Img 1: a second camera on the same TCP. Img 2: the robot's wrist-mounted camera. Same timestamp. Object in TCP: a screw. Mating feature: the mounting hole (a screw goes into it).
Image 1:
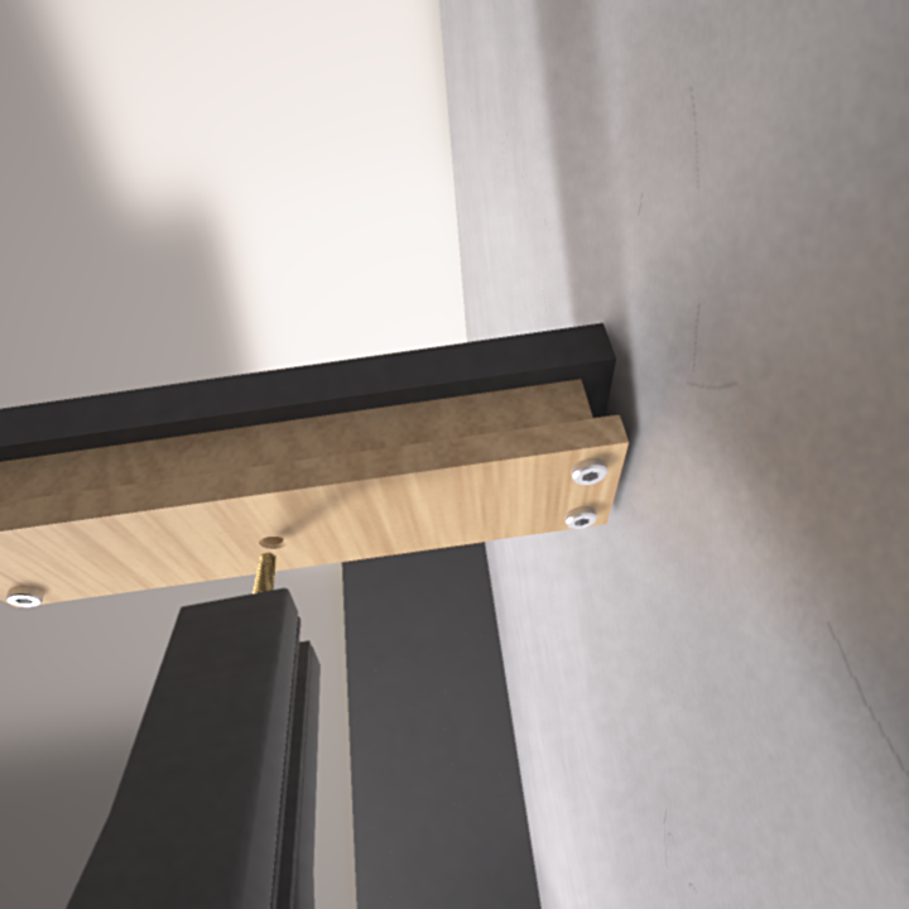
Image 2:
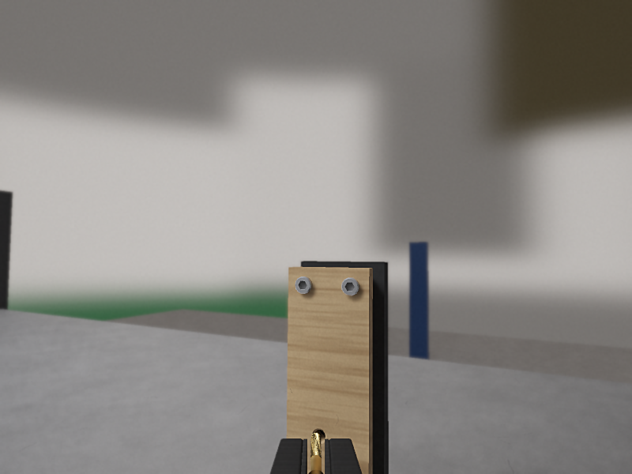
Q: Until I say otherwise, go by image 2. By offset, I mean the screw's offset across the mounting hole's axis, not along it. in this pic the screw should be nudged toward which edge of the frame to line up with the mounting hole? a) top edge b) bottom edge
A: b
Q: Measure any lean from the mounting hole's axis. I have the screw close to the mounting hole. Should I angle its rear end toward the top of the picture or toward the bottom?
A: Top
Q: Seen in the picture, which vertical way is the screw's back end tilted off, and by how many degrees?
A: Down, 3°
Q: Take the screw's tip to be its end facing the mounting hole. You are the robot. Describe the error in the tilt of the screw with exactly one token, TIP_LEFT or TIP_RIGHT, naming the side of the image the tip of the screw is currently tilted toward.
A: TIP_LEFT
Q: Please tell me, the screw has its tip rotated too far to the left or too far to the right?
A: Too far to the left.
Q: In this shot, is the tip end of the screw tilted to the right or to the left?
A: It's tilted to the left.
